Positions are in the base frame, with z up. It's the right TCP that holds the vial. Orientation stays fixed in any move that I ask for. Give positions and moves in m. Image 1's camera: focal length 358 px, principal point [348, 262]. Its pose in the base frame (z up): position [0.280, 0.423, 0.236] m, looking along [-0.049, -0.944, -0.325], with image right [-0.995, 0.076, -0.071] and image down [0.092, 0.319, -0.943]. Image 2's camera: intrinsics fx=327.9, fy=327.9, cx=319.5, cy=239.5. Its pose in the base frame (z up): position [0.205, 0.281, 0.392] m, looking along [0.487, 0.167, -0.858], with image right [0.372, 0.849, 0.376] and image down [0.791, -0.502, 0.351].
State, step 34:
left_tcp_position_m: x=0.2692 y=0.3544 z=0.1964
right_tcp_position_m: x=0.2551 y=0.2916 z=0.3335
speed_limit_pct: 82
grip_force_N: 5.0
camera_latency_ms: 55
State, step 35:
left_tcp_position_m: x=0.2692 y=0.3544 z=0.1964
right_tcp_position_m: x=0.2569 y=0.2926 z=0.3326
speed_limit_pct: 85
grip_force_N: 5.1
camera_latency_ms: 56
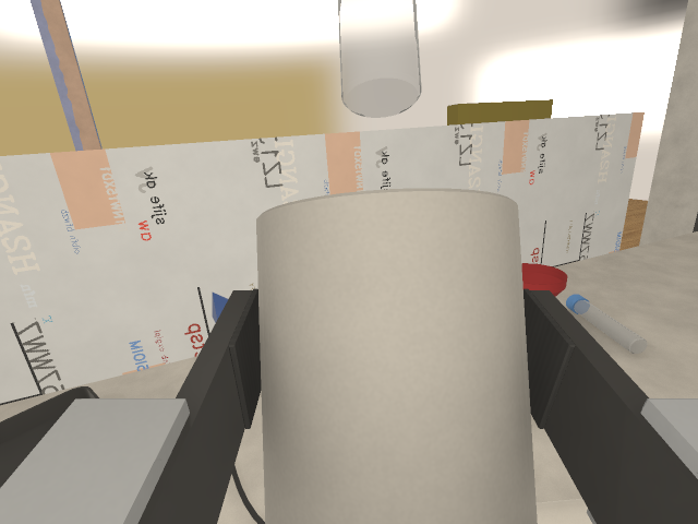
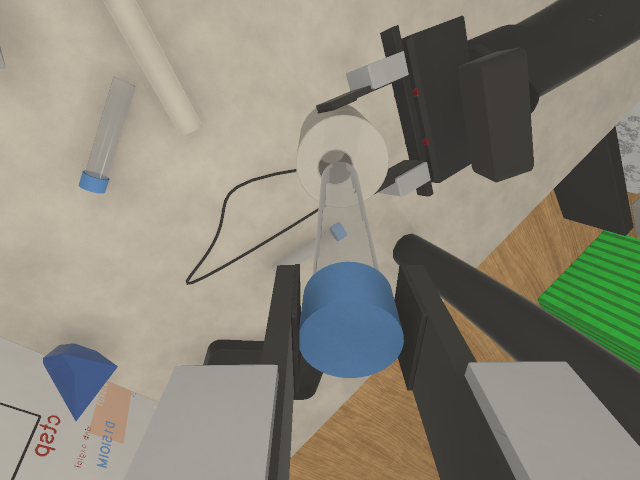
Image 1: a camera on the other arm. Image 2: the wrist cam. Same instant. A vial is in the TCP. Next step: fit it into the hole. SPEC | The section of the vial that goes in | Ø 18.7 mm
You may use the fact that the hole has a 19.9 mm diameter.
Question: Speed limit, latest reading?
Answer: 85%

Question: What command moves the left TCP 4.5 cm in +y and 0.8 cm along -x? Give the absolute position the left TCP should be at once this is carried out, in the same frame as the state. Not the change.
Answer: x=0.2612 y=0.3994 z=0.1964
